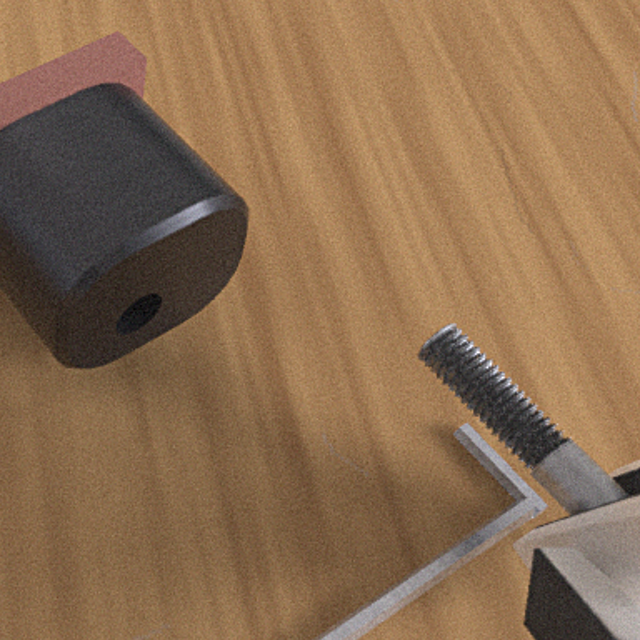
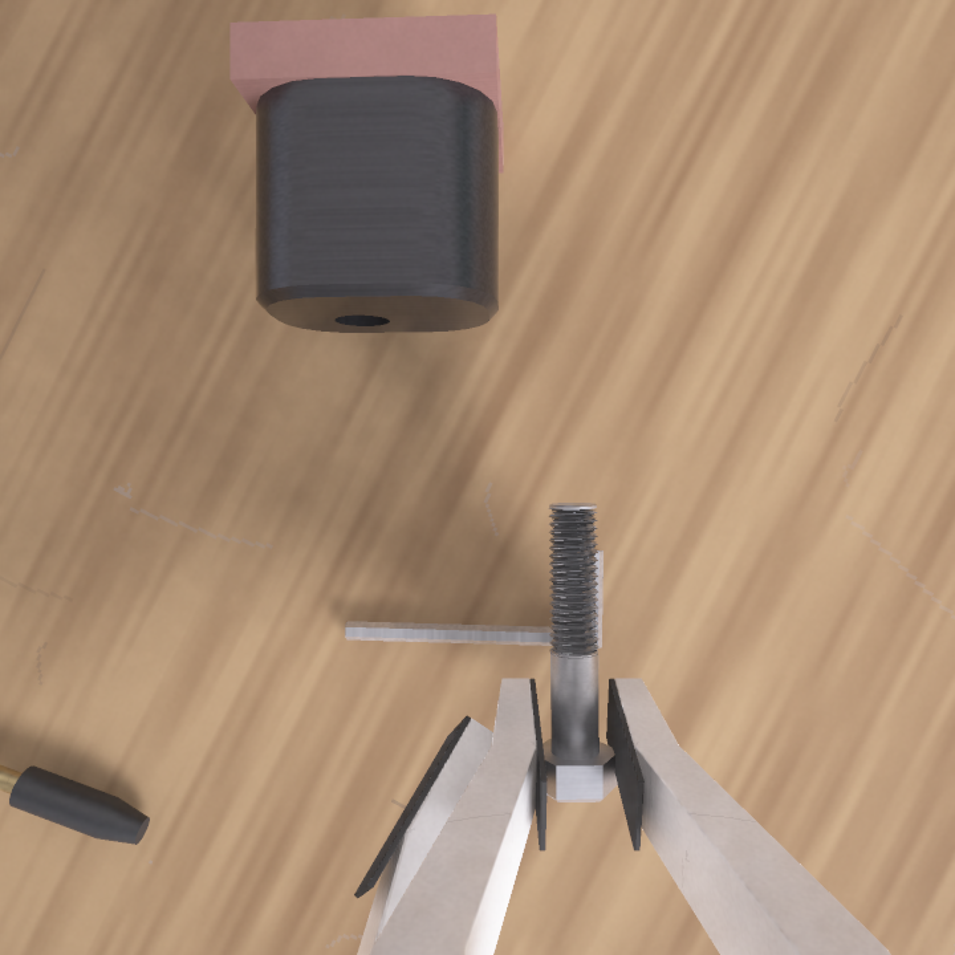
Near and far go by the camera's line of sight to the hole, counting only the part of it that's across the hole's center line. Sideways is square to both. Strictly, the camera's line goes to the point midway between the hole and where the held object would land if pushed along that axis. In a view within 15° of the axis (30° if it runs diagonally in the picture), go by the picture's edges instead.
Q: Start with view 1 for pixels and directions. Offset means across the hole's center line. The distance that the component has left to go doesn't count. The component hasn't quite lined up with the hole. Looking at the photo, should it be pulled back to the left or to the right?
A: It should be pulled back to the left.

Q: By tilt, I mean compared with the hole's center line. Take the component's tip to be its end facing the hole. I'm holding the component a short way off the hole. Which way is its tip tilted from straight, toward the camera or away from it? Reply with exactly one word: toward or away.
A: toward

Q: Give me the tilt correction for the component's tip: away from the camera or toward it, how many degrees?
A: Away from the camera, 3°

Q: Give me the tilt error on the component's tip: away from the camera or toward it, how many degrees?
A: Toward the camera, 3°
